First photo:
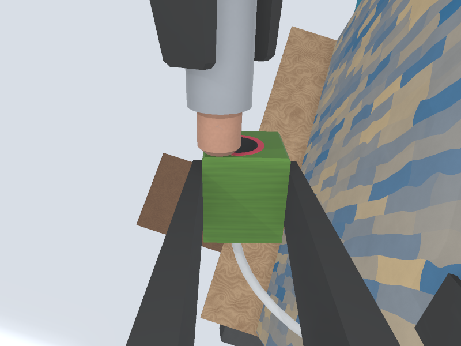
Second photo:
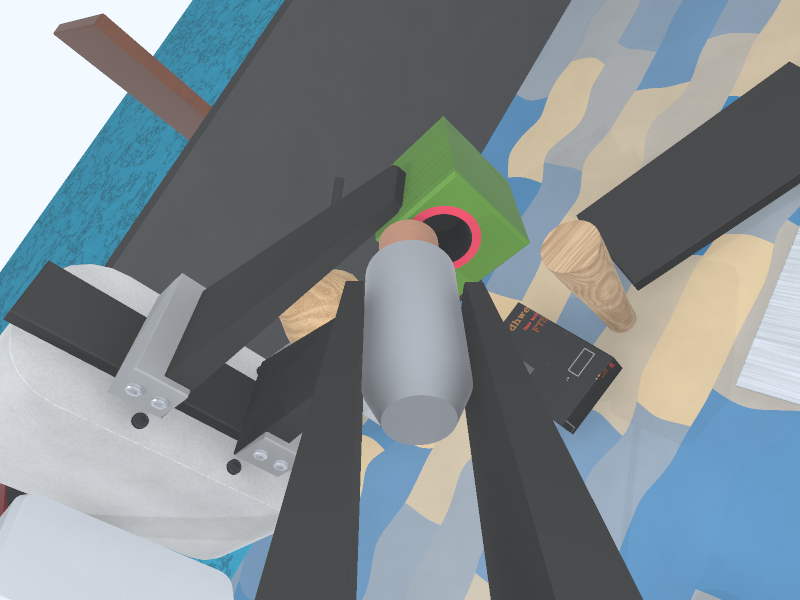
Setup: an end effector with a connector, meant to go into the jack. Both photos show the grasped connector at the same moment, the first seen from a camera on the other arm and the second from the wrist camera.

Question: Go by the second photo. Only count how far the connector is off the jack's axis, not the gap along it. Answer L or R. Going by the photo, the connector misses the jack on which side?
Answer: L
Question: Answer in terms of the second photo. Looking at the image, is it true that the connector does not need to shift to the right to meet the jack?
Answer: No
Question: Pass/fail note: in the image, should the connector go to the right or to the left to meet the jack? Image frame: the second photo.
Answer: To the right
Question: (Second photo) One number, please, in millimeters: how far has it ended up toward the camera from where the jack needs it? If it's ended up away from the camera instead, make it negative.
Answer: +1.0 mm
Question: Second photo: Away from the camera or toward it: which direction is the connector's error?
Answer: Toward the camera.
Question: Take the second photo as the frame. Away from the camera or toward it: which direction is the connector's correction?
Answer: Away from the camera.
